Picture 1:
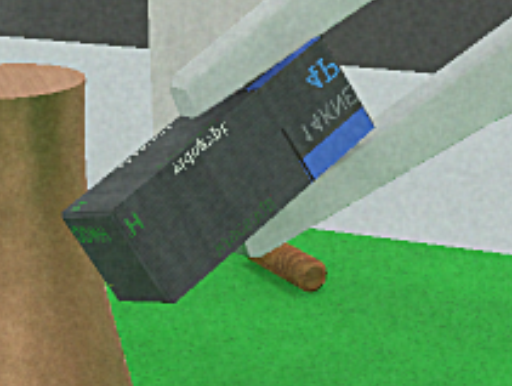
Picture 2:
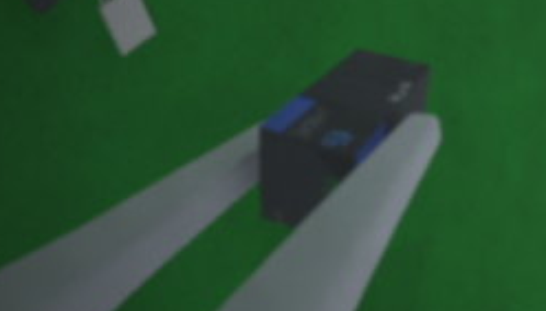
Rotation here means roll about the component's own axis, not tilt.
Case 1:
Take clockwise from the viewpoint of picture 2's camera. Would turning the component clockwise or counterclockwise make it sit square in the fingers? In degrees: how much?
13° counterclockwise

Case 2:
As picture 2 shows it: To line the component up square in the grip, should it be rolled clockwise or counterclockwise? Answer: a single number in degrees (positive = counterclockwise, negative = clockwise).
13

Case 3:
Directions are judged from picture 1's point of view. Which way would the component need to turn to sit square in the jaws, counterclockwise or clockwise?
Clockwise

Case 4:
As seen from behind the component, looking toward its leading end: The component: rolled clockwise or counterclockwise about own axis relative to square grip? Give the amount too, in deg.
13° clockwise
